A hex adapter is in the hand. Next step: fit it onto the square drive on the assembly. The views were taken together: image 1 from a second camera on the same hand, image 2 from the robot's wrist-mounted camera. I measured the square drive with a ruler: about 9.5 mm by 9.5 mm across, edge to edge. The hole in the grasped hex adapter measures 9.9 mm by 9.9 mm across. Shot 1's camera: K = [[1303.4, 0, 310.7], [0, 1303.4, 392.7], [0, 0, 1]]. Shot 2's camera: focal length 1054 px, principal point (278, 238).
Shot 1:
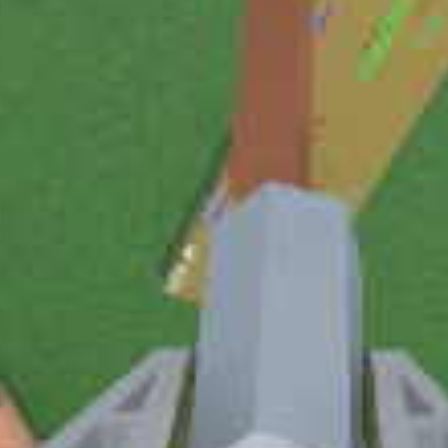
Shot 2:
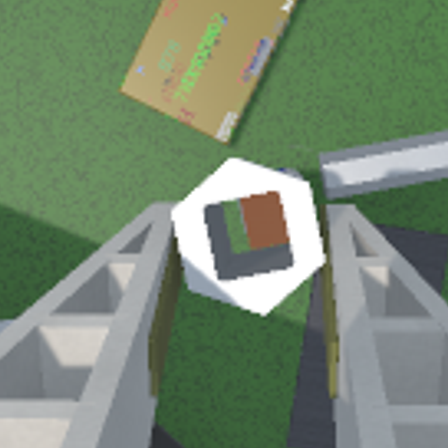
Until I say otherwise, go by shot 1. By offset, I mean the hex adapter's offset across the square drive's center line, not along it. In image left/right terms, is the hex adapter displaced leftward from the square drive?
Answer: No
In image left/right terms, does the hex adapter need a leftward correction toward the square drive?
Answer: Yes
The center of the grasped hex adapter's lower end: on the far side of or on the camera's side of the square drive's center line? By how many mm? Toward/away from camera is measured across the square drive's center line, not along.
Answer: far side, 0.1 mm
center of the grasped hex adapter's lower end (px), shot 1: (287, 243)
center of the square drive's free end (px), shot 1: (270, 195)
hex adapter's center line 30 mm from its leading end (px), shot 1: (280, 407)
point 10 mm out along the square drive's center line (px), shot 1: (267, 241)
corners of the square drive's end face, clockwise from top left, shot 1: (226, 172), (297, 160), (312, 218), (244, 229)
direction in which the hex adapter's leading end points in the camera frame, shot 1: [0.01, -0.69, 0.72]
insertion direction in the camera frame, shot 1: [0.01, -0.70, 0.72]
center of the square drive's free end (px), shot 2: (271, 218)
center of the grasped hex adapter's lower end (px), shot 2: (256, 219)
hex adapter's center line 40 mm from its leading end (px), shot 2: (249, 234)
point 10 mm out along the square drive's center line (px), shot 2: (271, 220)
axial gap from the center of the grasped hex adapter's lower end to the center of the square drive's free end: 10.0 mm
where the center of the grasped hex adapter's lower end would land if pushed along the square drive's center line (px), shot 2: (257, 216)
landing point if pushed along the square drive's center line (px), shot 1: (289, 197)
